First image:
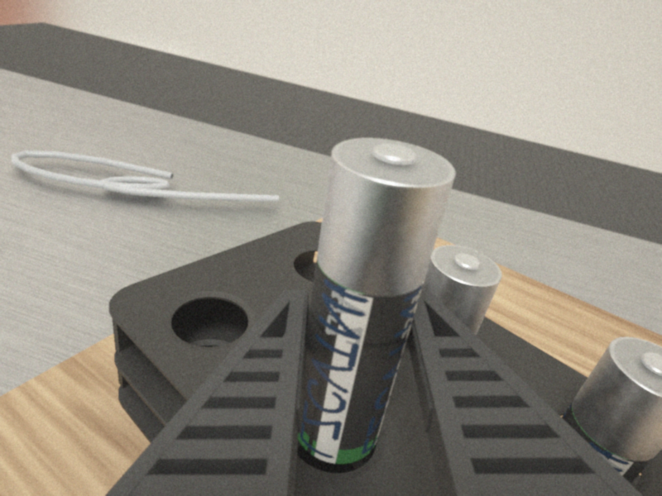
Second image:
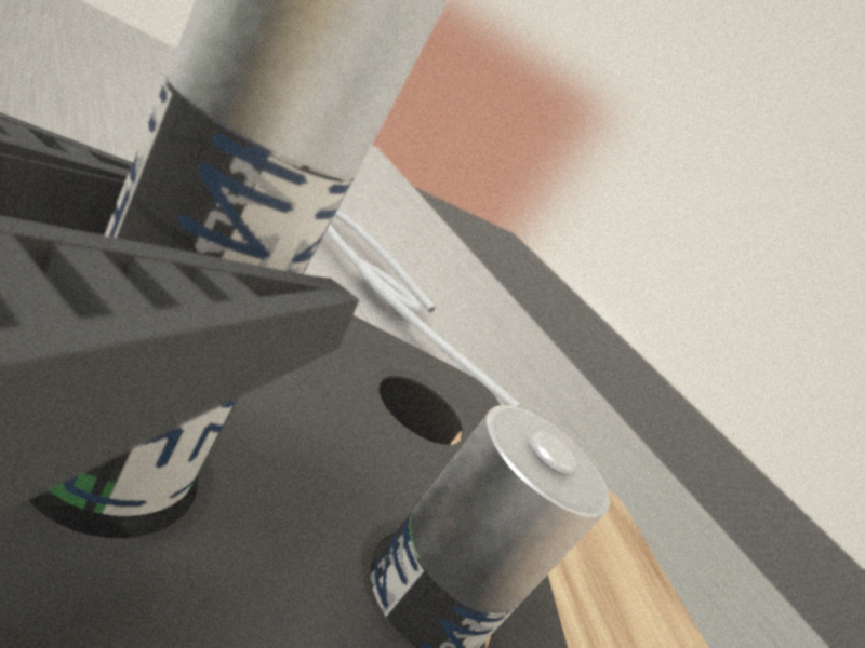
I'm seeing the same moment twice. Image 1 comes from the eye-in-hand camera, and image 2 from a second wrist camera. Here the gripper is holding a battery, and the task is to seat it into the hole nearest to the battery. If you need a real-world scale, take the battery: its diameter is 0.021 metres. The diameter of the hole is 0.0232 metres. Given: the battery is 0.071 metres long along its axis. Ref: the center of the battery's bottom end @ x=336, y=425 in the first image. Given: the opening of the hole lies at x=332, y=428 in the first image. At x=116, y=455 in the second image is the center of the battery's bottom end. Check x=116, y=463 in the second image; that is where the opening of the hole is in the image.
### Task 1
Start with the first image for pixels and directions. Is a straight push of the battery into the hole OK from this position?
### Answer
Yes. It's lined up and straight, so guide it straight in.
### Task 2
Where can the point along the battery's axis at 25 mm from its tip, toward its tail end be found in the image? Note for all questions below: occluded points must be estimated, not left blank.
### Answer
x=352, y=352
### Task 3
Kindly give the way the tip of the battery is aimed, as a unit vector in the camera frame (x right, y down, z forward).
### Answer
[-0.13, 0.84, 0.52]
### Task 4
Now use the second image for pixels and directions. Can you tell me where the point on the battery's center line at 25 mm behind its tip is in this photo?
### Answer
x=185, y=304
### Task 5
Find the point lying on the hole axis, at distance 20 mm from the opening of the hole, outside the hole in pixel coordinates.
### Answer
x=170, y=352
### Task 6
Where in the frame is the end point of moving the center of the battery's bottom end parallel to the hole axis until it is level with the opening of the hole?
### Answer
x=111, y=466
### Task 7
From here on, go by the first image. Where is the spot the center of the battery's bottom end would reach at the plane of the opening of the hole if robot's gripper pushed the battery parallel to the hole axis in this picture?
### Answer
x=334, y=430
